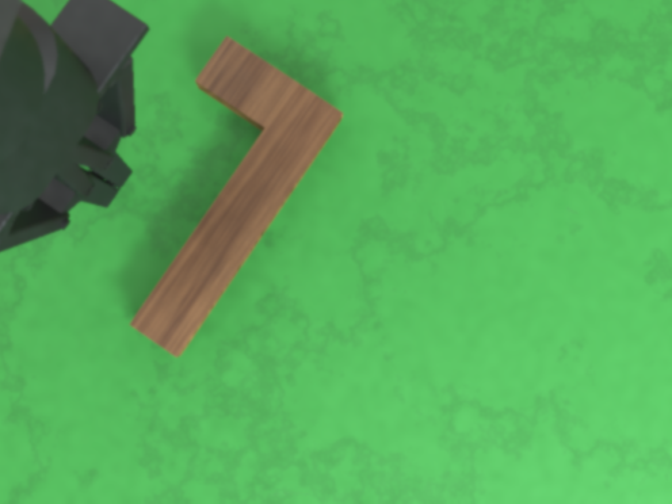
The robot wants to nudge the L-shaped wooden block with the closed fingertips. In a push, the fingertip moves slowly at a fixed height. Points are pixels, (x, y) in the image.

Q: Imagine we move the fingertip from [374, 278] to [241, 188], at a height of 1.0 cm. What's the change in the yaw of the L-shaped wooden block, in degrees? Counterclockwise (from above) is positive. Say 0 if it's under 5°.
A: 0
